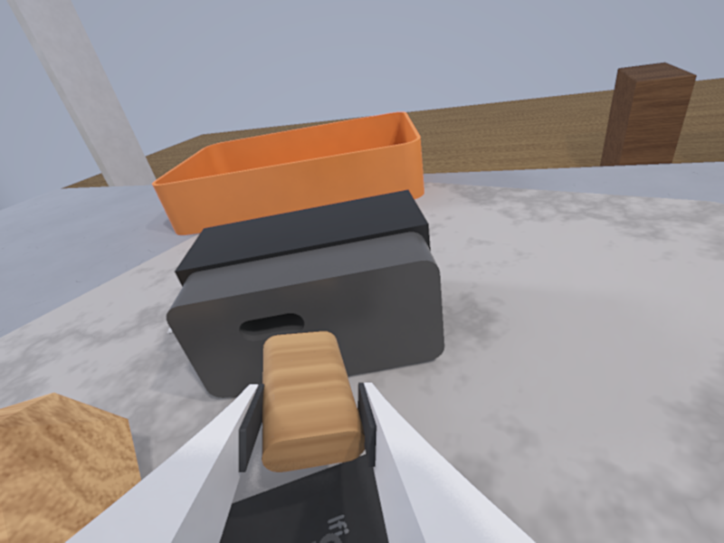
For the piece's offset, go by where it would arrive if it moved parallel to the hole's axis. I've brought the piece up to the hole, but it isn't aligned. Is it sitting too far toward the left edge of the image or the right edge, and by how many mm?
The right edge, 10.6 mm
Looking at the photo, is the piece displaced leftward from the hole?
No
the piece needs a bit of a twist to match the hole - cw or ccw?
ccw
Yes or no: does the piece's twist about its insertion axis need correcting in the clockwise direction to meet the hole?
No
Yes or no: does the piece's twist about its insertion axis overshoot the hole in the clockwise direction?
Yes
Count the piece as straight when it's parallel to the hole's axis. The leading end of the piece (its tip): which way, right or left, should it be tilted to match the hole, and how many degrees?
Right, 7°
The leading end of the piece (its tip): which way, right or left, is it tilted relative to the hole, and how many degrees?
Left, 7°
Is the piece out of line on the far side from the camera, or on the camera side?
On the camera side, 6.8 mm.
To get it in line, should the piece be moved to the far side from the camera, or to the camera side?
To the far side from the camera, 6.8 mm.
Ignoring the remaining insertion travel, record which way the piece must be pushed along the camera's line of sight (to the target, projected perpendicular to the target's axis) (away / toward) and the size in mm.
Away, 6.8 mm
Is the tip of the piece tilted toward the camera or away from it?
away
